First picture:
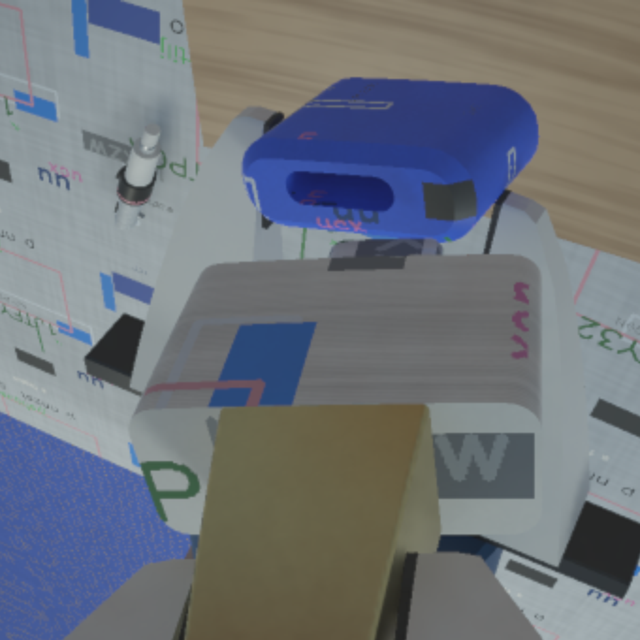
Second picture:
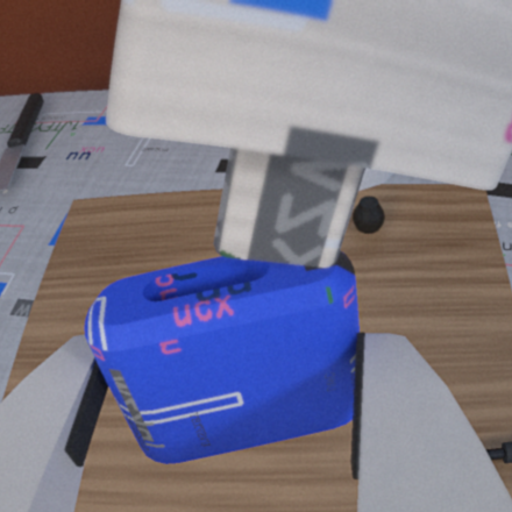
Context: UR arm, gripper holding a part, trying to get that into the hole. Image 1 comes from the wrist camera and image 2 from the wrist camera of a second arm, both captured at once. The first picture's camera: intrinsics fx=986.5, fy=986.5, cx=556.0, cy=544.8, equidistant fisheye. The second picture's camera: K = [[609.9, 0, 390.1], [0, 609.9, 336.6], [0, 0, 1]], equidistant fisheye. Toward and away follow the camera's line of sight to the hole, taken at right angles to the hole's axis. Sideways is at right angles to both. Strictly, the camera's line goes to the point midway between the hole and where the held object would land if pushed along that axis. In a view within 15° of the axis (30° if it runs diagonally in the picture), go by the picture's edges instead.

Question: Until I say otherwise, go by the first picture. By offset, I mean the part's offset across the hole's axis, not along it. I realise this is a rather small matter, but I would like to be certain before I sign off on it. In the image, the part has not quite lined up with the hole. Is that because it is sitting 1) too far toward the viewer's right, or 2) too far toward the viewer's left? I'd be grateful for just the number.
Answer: 1

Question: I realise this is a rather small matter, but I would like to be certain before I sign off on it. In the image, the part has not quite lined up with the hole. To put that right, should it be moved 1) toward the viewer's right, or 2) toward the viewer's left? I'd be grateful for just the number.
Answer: 2

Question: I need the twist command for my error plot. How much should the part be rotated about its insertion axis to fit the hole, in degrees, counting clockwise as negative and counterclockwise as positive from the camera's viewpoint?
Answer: 2°

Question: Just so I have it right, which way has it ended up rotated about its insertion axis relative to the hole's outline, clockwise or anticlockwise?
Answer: Clockwise

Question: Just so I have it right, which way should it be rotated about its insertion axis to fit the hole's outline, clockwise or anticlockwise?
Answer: Anticlockwise

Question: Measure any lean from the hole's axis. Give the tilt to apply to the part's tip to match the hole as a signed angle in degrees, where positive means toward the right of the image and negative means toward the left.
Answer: +14°

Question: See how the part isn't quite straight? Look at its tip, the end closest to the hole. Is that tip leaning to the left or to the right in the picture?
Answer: Left

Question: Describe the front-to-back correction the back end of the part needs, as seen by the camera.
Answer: Leaning away from the camera

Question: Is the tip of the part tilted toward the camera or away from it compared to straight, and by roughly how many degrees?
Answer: Away from the camera, 14°
